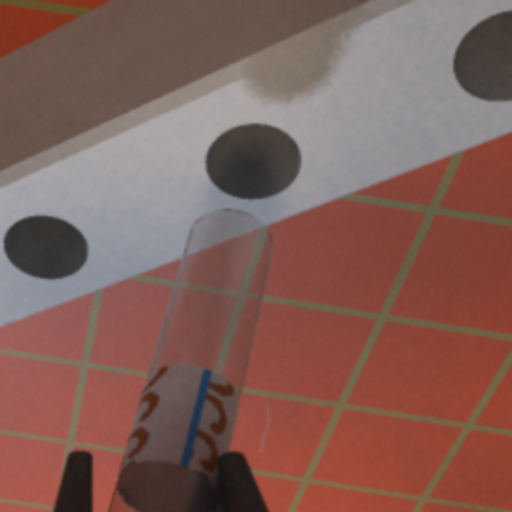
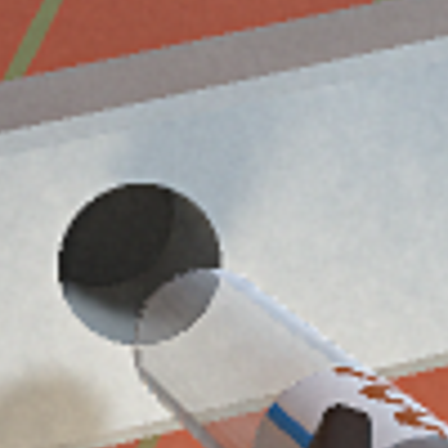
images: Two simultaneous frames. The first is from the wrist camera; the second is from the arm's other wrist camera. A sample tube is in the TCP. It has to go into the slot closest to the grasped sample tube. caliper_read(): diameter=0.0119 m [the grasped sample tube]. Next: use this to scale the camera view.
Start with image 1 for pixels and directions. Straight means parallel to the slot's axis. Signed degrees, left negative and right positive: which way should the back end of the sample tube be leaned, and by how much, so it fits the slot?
+8.3°

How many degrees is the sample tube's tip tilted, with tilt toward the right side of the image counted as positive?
8.3°

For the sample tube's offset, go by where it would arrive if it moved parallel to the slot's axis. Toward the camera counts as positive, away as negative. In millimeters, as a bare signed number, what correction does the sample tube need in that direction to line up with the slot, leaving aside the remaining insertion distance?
-1.8

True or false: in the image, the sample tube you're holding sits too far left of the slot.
True

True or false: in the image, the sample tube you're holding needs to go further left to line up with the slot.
False
